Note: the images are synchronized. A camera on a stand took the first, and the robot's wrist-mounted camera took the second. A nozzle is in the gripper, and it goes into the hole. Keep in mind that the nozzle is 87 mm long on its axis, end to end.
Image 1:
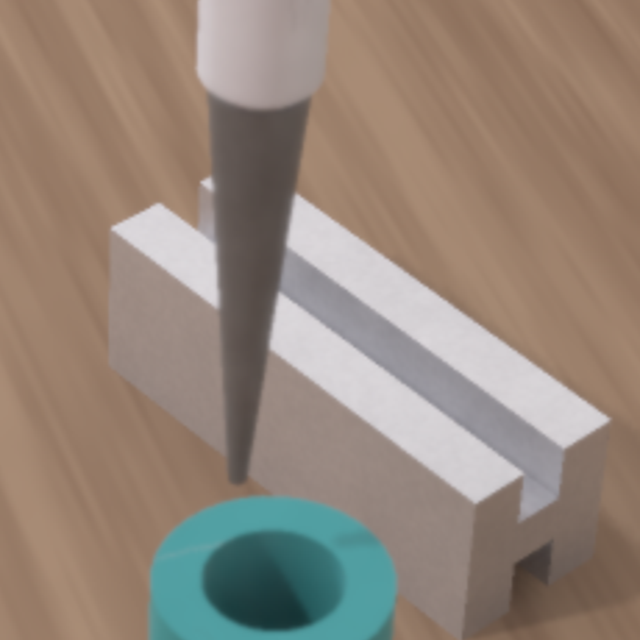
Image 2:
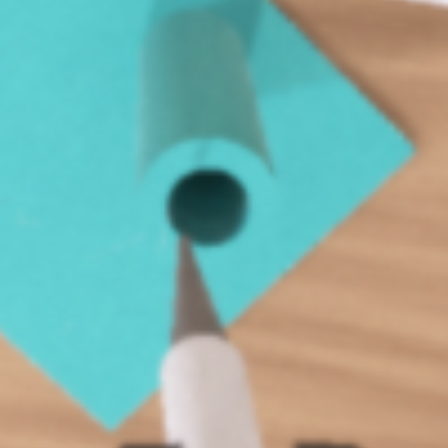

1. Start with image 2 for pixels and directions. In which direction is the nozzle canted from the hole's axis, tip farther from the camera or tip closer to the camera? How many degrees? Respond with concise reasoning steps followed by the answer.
If it were straight, the nozzle would be seen about 20° from end-on
It's seen about 21° from end-on
Its tail end leans 21 - 20 = 1° farther from the camera, so its tip points closer to the camera
Final answer: 1 degree closer

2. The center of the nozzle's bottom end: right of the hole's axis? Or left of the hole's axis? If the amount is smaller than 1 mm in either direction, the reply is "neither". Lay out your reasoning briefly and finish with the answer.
Tip at (183, 241), hole at (208, 207)
Gap along the axis ≈ 7.2 mm
Pushed straight in, it lands at (182, 219)
Its miss has a component of 27.0 px left
Scale that way ≈ 9.06 px/mm
Offset = 27.0 / 9.06 = 3.0 mm
Final answer: Left

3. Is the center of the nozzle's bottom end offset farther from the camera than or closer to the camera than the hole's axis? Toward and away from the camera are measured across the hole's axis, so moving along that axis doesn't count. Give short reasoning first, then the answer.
Image 2: tip at (183, 241), hole at (208, 207)
Image 1: tip at (237, 478), hole at (273, 580)
Let g be the gap along the axis, d the offset away from image 2's camera, and s the offset to the right in image 2
s ≈ -3.0 mm
In image 2 it looks 3.3 mm out along the axis: 0.32 g + 0.95 d + 0.02 s = 3.3
In image 1 it looks 6.3 mm out along the axis: 0.72 g - 0.43 d - 0.55 s = 6.3
Solving: g = 7.1 mm, d = 1.1 mm
Final answer: Farther

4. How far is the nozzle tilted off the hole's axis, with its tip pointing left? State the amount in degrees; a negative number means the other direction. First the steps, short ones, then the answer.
Tip at (183, 241)
30 mm back along its center line: (201, 358)
If it were straight, that would be at (190, 354)
The difference has a component of 10.3 px right
At about 11.08 px/mm, that's 10.3 / 11.08 = 0.9 mm
Its tail end leans asin(0.9 / 30) = 2° that way, so its tip points left
Final answer: 2

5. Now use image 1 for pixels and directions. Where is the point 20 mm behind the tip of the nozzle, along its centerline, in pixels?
(251, 241)

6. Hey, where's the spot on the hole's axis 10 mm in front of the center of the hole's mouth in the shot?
(280, 465)

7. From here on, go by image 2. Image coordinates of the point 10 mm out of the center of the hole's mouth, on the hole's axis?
(211, 238)

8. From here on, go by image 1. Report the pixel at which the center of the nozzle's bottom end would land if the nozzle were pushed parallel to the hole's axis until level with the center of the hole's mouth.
(233, 559)
